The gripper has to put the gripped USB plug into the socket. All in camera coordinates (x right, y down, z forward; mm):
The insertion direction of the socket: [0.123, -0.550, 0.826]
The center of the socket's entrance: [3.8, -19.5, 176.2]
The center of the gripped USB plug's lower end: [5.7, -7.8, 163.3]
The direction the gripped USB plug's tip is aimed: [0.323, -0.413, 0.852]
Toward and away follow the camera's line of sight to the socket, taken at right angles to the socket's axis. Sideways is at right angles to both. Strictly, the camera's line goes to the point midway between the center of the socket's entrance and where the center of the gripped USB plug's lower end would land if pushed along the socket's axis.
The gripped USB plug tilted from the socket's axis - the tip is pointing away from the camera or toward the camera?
Away
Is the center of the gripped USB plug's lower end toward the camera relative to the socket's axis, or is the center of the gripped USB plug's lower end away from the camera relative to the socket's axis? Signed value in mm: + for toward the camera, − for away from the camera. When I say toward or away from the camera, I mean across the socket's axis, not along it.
-1.9
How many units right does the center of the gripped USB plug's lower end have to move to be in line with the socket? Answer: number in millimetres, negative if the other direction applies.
-4.4
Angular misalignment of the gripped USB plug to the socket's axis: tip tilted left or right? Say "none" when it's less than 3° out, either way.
Right
